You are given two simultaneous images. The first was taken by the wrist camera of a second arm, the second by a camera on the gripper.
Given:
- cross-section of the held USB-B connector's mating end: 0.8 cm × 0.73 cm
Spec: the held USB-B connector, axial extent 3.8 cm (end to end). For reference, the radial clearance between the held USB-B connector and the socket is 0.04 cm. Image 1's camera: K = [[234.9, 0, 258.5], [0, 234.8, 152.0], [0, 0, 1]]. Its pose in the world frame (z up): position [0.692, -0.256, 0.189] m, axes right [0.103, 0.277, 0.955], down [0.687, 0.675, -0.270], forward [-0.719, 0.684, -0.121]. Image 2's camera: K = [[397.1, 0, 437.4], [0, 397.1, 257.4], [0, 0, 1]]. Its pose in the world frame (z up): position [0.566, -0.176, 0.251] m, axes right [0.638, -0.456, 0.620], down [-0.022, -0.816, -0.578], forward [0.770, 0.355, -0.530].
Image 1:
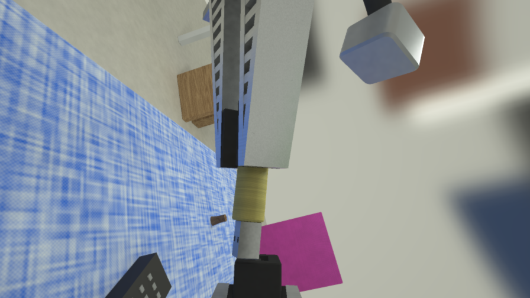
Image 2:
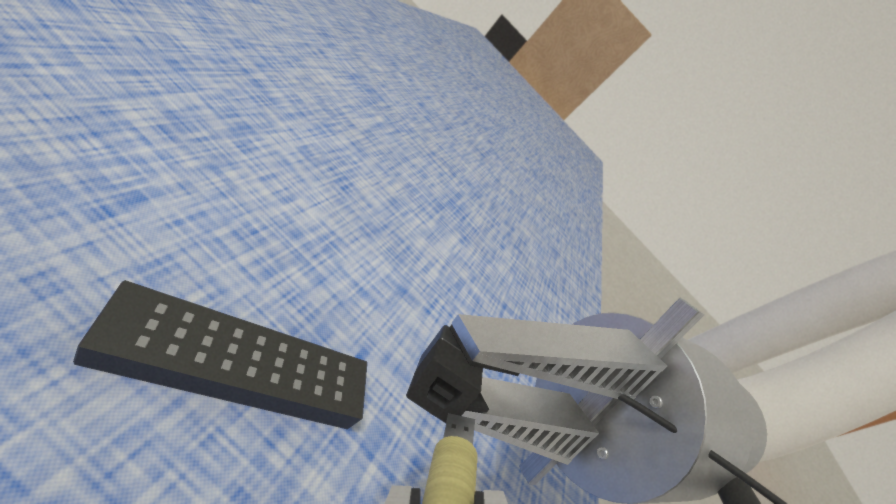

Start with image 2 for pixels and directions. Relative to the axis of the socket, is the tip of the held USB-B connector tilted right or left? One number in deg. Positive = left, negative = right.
0
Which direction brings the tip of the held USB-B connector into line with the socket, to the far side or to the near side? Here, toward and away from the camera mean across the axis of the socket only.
Near side
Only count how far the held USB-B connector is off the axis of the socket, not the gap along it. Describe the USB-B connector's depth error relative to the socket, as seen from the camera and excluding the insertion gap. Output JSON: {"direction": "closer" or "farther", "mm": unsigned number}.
{"direction": "farther", "mm": 8.2}
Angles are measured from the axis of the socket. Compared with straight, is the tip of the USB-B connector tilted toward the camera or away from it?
The tip is tilted 4° away from the camera.
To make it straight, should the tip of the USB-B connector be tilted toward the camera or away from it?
The tip should be tilted 4° toward the camera.
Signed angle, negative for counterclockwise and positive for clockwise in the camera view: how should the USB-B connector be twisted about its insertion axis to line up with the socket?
25°
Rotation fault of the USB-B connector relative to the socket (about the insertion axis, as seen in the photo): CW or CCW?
CCW
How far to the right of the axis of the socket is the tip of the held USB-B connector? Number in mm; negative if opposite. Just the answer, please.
6.6
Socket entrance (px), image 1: (258,258)
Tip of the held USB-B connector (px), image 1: (244,257)
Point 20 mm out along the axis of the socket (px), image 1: (259,204)
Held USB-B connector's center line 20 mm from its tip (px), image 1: (250,198)
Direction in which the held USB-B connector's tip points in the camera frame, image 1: [-0.09, 0.96, -0.26]
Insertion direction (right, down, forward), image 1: [-0.03, 0.97, -0.24]
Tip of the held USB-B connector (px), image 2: (459,426)
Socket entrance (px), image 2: (442,394)
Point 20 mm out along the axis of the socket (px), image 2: (431,442)
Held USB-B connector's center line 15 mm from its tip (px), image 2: (454,462)
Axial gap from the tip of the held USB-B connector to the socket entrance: 1.8 mm
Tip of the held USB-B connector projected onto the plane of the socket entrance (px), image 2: (460,422)
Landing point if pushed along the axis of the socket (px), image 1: (244,263)
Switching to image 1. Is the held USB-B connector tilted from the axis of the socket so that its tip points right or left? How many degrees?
3° left
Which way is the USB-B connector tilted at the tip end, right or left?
Left
